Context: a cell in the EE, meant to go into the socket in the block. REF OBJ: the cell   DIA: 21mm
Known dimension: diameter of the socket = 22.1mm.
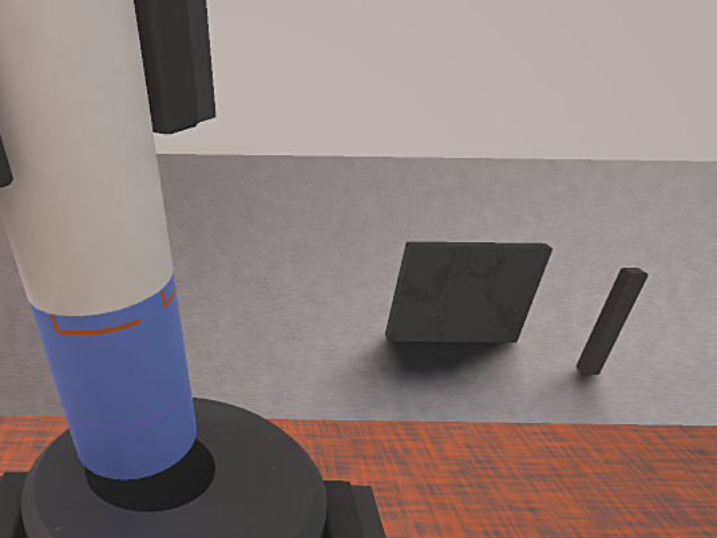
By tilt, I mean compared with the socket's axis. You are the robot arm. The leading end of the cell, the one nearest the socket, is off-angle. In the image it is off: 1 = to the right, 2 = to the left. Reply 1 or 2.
1
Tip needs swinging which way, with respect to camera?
Toward the camera.
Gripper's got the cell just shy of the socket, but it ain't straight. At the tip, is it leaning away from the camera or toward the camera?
Away
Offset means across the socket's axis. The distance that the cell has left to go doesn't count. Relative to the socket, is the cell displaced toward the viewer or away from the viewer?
Away from the viewer
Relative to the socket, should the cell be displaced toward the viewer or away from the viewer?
Toward the viewer
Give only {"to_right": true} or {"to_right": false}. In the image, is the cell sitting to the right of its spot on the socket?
{"to_right": false}
